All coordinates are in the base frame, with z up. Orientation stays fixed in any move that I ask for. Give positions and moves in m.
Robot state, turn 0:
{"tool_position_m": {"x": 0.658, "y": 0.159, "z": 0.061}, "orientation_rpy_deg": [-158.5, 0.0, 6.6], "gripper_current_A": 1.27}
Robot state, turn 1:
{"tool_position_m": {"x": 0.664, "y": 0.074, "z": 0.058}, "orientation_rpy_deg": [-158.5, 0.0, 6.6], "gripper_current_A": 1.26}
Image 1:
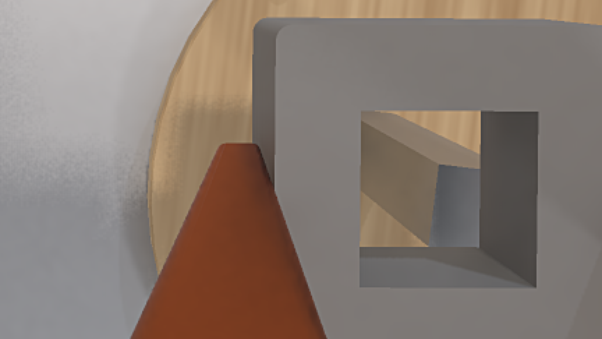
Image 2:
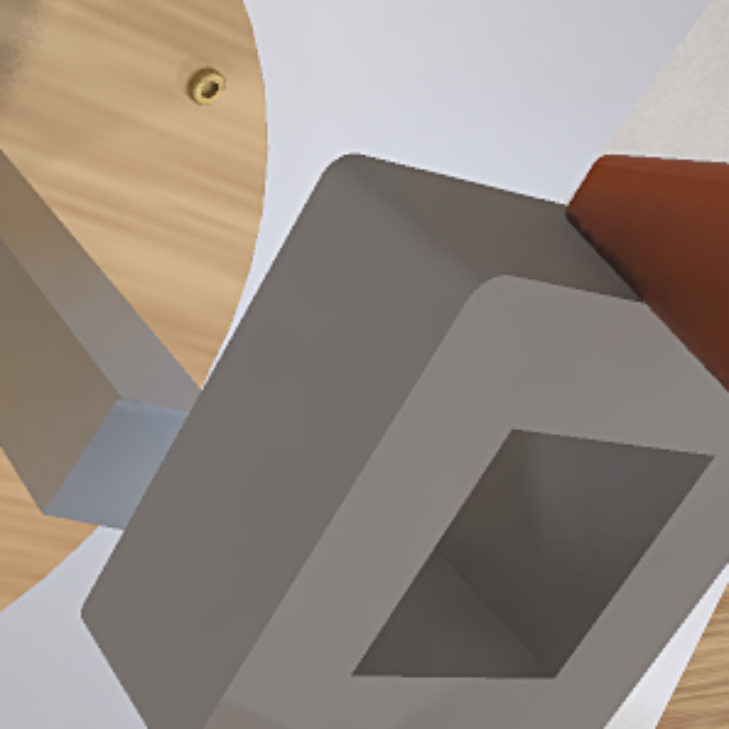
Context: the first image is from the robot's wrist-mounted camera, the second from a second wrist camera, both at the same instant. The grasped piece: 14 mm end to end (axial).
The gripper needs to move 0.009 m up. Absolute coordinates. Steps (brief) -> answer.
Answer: Now at {"x": 0.664, "y": 0.074, "z": 0.058}
Move by {"x": 0.000, "y": 0.000, "z": 0.009}
x: 0.664 + 0.000 = 0.664
y: 0.074 + 0.000 = 0.074
z: 0.058 + 0.009 = 0.067
=> {"x": 0.664, "y": 0.074, "z": 0.067}
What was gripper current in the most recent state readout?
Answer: 1.26 A
